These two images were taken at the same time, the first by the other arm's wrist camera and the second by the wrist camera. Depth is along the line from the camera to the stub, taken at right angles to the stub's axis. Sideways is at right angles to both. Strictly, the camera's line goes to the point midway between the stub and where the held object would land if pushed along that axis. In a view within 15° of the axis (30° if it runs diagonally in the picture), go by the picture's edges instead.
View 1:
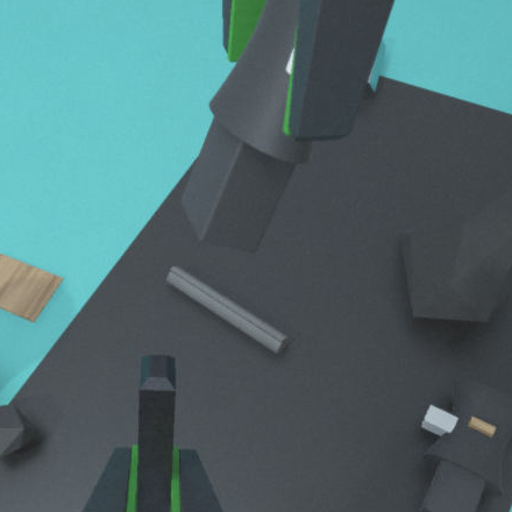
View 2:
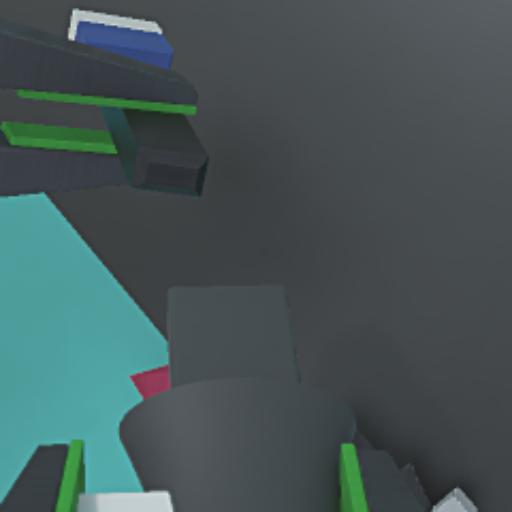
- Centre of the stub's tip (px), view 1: (158, 365)
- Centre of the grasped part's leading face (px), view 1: (216, 226)
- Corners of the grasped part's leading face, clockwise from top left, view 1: (179, 200), (232, 213), (257, 254), (198, 241)
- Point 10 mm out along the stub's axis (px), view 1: (159, 321)
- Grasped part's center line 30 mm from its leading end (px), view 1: (279, 79)
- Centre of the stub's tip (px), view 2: (171, 175)
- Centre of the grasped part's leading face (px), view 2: (226, 316)
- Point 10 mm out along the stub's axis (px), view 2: (182, 198)
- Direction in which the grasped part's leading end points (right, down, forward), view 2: [-0.03, -0.49, 0.87]
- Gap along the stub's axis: 28.0 mm
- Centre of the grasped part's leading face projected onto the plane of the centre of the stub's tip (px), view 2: (190, 239)
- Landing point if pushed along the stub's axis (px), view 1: (208, 353)

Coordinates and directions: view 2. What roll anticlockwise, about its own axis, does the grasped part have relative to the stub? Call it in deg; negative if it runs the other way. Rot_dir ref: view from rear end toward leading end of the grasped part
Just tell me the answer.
13

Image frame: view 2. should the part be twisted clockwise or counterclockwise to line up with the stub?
clockwise

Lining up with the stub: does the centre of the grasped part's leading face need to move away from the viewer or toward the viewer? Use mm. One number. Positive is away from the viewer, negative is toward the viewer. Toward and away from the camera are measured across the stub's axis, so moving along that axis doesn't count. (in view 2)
-11.5

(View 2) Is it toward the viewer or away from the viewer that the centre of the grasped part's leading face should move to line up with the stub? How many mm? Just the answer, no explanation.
Toward, 11.5 mm

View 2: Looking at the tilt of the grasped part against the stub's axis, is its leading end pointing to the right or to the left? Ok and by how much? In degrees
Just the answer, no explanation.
Right, 13 degrees

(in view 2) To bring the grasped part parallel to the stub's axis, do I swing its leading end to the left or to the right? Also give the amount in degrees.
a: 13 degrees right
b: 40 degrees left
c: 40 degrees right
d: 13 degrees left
d

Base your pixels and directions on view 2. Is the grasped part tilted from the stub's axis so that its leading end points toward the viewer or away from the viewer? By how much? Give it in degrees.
Toward, 12 degrees

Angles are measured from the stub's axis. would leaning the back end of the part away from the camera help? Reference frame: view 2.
no

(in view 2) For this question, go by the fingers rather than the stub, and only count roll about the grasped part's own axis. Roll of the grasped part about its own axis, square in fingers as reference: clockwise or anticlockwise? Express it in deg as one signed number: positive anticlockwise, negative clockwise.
-1
